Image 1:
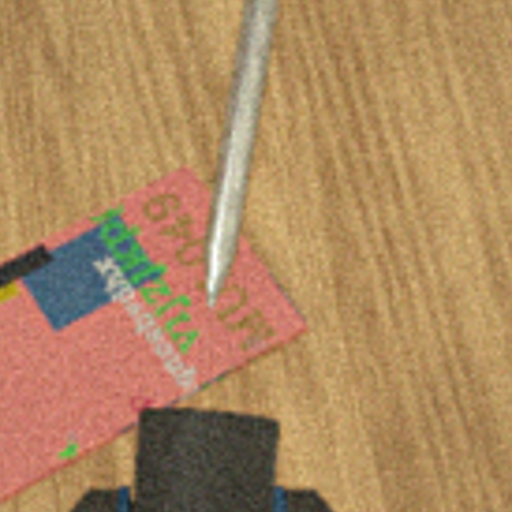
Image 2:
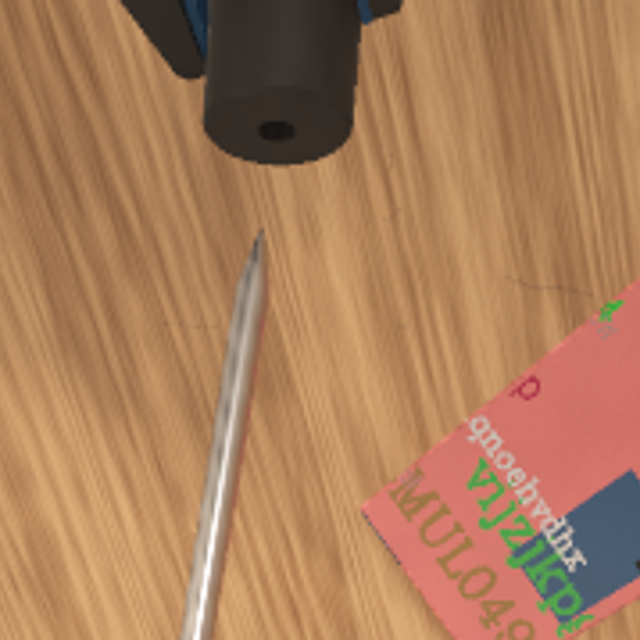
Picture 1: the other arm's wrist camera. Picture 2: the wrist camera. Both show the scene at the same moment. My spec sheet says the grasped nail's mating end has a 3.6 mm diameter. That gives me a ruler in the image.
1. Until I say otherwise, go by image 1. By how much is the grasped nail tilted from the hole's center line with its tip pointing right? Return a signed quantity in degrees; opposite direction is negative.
-5

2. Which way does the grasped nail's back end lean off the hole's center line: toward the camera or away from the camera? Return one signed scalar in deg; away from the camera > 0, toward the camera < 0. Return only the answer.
-3

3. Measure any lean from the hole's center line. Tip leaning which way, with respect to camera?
Away from the camera.

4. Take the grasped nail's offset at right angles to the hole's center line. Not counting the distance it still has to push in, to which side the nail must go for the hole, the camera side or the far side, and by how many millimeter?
To the far side, 3.7 mm.

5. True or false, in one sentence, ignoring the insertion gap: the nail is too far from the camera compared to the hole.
False, it is not too far from the camera.
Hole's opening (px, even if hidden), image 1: [210, 414]
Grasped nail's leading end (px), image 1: [210, 307]
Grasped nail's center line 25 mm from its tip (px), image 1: [252, 56]
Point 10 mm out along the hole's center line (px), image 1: [218, 319]
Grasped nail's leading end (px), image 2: [262, 230]
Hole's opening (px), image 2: [277, 131]
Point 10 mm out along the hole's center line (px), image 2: [269, 240]
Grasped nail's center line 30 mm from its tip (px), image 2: [212, 541]
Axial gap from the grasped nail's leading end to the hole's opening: 10.5 mm
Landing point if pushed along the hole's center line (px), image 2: [270, 111]
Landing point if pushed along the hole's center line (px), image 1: [201, 411]
